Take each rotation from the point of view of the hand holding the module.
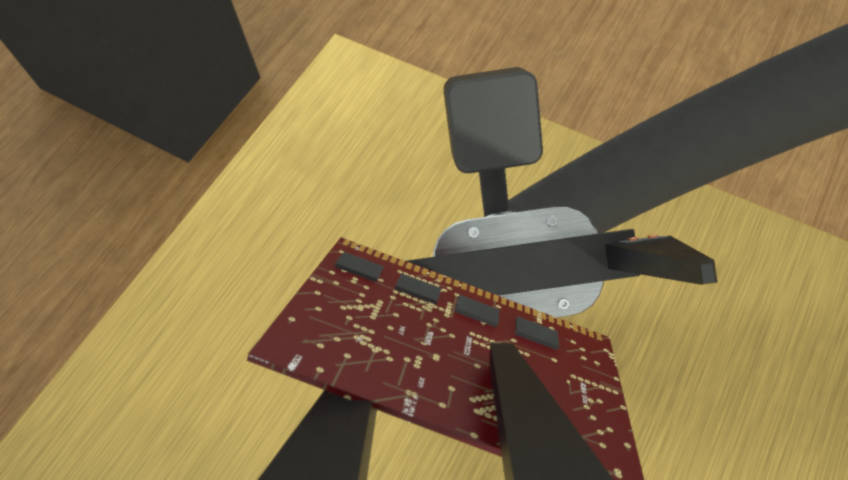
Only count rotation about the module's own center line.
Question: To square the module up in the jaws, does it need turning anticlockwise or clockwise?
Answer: Anticlockwise

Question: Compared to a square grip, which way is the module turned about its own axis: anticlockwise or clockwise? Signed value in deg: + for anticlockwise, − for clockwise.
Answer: -19
